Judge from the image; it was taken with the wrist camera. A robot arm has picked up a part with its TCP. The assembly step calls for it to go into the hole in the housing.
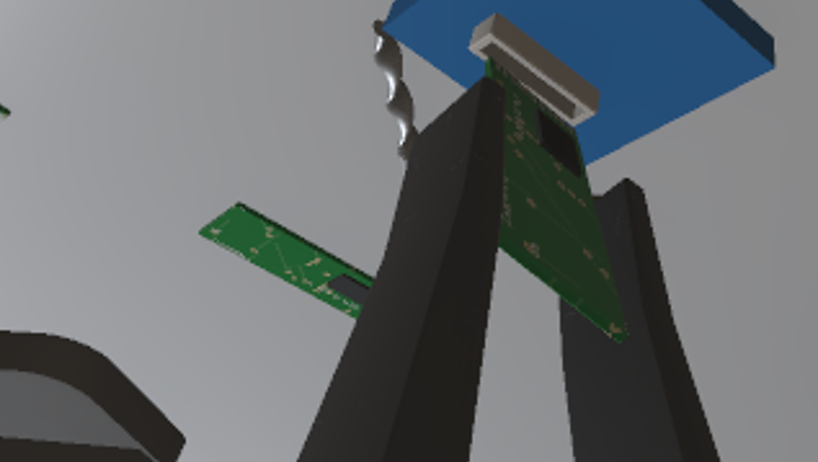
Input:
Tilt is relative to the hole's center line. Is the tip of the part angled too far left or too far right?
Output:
Too far left

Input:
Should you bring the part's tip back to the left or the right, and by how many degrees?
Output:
The right, 8°

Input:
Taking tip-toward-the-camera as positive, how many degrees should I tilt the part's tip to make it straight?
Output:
27 degrees

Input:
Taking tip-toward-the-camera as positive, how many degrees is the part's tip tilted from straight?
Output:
-27 degrees

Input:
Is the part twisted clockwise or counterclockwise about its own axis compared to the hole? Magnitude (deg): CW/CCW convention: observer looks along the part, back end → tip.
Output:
0°

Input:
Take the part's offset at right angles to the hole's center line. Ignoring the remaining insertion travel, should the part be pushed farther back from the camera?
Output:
No.

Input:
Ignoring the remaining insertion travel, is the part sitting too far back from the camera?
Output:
Yes.

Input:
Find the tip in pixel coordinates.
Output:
x=531, y=96

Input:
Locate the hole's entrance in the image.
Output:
x=534, y=82

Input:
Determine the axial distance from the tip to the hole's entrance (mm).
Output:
2

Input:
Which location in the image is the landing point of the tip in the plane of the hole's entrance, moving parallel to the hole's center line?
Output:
x=532, y=88
